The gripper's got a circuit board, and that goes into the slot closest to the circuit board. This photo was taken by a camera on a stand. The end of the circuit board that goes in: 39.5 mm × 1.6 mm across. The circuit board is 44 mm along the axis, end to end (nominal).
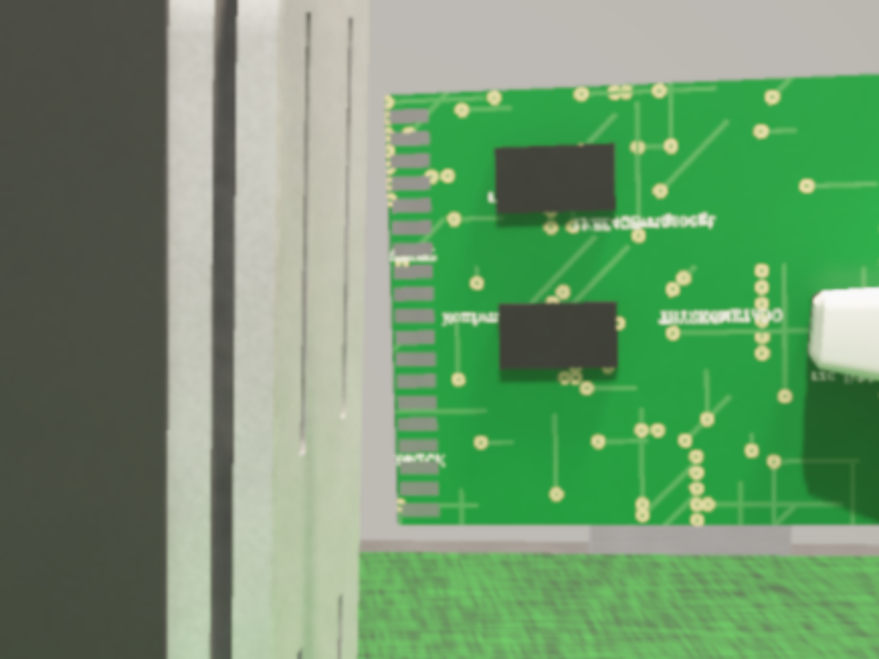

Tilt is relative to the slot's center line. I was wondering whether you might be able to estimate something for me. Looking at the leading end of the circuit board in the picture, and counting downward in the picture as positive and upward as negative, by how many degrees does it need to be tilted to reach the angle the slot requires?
-3°
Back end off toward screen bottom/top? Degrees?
Toward screen top, 3°
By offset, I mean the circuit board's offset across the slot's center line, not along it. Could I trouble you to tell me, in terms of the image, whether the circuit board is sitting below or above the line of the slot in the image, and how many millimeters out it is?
Below, 7 mm
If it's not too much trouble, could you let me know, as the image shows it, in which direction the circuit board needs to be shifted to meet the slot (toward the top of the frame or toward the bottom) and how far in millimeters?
Toward the top of the frame, 7 mm
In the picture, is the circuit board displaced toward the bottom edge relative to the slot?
Yes
